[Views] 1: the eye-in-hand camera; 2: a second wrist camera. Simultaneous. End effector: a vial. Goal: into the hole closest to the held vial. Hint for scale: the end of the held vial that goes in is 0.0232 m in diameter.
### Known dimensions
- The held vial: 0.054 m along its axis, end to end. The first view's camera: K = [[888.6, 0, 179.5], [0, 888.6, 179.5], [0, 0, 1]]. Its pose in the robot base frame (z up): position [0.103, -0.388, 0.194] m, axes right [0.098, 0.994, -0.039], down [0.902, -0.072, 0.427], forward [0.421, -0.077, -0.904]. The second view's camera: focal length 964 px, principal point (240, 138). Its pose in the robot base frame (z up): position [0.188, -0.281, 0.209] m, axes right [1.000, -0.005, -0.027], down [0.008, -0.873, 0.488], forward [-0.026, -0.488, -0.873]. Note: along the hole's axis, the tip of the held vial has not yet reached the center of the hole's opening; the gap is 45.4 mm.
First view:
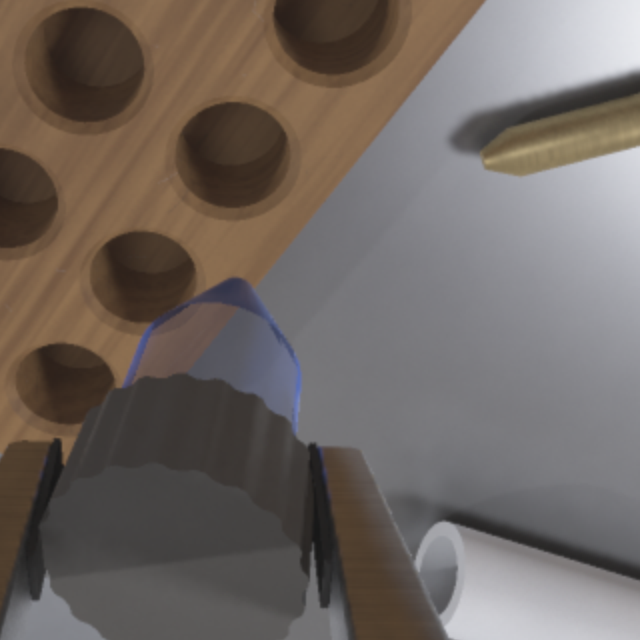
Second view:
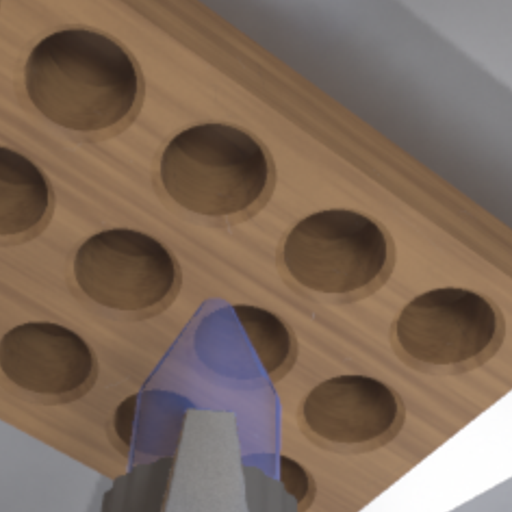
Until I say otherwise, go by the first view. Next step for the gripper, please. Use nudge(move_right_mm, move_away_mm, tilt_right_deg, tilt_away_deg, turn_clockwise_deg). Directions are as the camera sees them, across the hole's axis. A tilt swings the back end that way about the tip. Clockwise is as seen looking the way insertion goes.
nudge(0.1, -2.9, 8, 0, 0)
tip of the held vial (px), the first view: (236, 292)
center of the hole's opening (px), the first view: (232, 160)
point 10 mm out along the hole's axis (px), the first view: (233, 181)
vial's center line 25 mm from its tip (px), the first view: (212, 392)
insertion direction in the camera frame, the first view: [0.04, -0.43, 0.90]
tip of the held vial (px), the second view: (216, 309)
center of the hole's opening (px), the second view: (213, 175)
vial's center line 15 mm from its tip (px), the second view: (211, 376)
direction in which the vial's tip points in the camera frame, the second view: [0.04, -0.61, 0.79]
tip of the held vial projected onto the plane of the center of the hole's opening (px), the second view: (226, 176)
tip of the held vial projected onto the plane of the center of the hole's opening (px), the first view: (232, 173)
